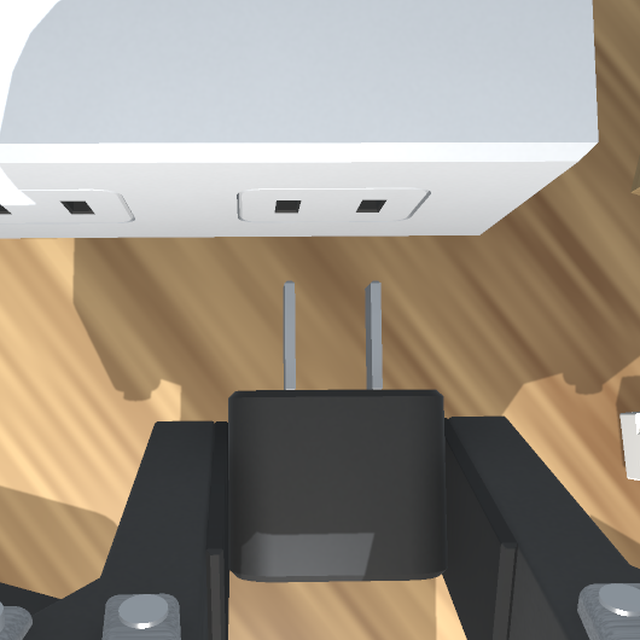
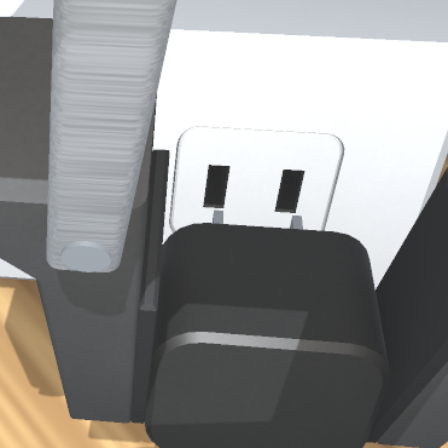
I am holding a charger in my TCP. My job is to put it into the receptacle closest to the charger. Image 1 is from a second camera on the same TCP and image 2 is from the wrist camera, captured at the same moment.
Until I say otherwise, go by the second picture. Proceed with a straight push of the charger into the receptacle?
Yes. It's lined up and straight, so slide it straight in.
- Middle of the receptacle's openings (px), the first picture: [329, 206]
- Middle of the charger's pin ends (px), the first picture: [330, 283]
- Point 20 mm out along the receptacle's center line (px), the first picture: [331, 337]
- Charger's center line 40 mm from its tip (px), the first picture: [334, 553]
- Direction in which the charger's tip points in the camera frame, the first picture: [-0.01, -1.00, 0.08]
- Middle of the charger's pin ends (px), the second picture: [254, 227]
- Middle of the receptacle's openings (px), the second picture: [252, 189]
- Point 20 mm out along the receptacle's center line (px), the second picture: [255, 258]
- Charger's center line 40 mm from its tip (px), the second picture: [260, 398]
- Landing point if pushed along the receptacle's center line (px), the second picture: [252, 188]
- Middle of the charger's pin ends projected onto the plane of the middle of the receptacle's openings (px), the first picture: [329, 206]
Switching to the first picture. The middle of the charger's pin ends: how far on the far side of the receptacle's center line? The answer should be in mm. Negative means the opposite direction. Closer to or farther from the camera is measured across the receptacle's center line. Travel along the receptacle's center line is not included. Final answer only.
-0.2
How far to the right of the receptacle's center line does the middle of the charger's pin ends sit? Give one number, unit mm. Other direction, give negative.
0.0
